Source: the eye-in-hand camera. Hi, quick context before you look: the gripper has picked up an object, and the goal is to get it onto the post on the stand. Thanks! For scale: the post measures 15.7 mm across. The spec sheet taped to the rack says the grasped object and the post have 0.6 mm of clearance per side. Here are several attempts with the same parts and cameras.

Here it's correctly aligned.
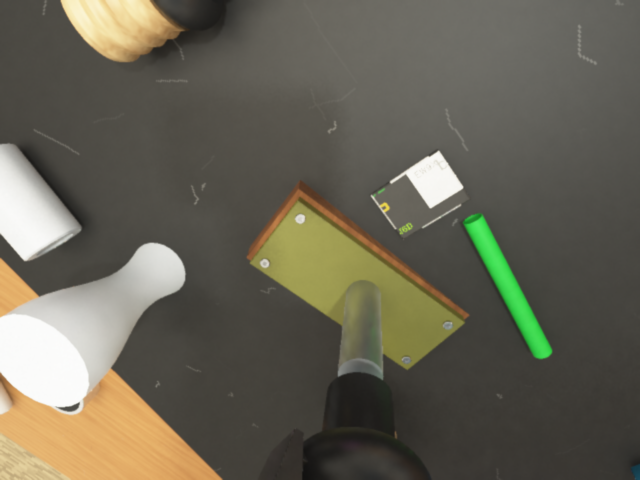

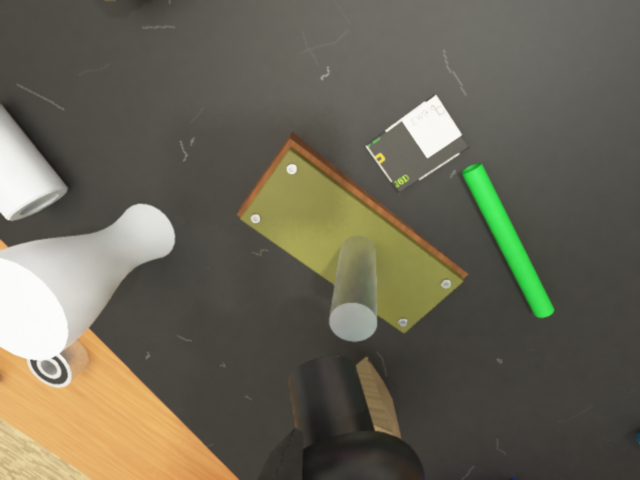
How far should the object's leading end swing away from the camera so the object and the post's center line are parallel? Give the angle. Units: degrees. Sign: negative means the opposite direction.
+17
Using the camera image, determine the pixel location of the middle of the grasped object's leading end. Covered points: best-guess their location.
(322, 374)
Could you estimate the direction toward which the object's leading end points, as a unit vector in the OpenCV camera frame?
[-0.21, -0.68, 0.71]

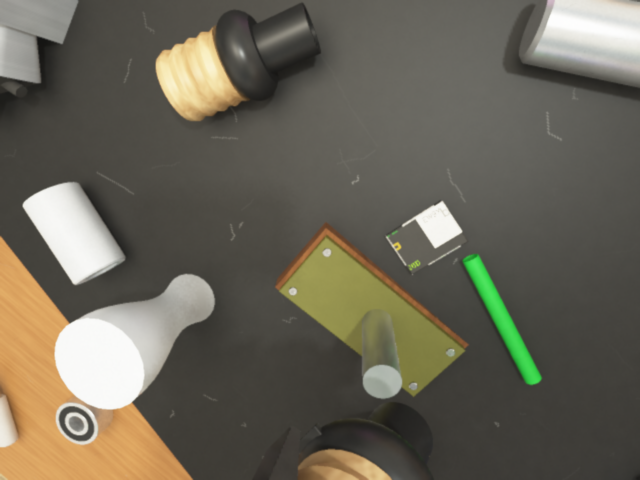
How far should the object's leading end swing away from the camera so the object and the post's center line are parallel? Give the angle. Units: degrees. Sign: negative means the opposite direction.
-13
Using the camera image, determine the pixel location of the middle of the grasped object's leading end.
(400, 433)
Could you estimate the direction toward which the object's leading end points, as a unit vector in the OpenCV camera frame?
[0.47, -0.09, 0.88]

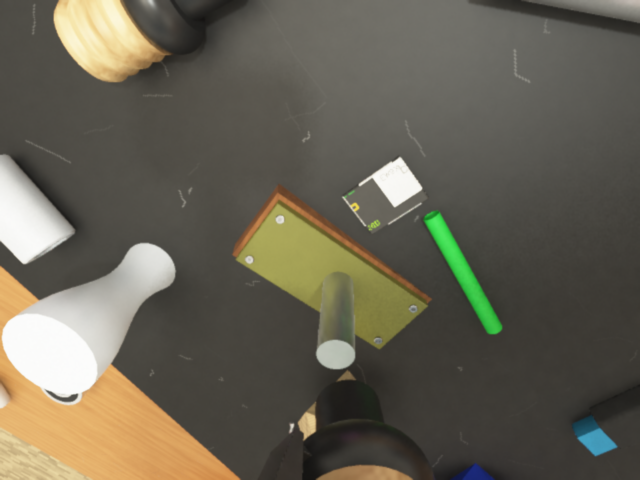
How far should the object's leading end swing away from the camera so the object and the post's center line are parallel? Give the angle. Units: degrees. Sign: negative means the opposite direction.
-12
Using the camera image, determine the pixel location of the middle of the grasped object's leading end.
(347, 406)
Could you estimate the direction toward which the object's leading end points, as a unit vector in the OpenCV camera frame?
[-0.02, -0.28, 0.96]

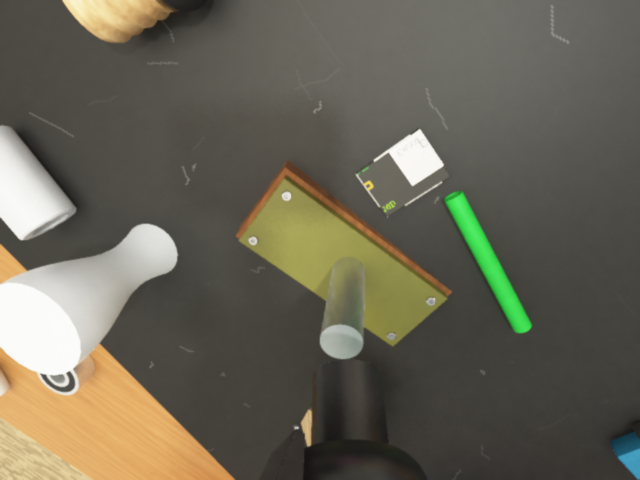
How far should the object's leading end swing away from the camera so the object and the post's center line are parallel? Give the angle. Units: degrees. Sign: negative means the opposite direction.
+18
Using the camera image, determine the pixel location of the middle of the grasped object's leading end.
(346, 376)
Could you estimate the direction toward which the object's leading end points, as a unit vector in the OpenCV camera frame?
[0.01, -0.70, 0.71]

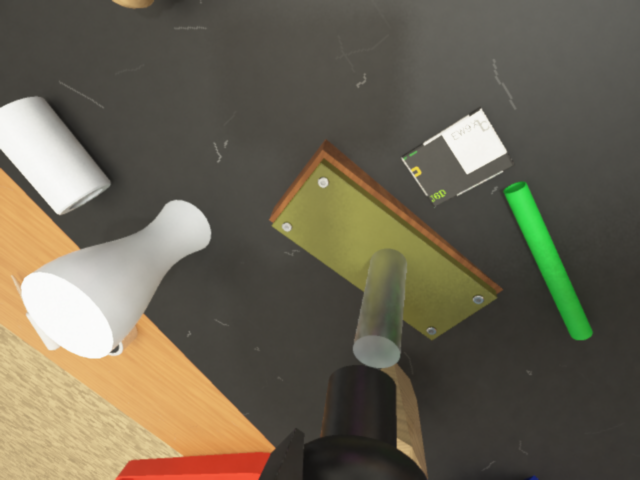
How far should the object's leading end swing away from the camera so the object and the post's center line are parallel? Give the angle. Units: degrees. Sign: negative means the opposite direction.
+3
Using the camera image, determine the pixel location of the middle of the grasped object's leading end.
(362, 385)
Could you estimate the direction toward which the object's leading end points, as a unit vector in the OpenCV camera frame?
[0.15, -0.60, 0.79]
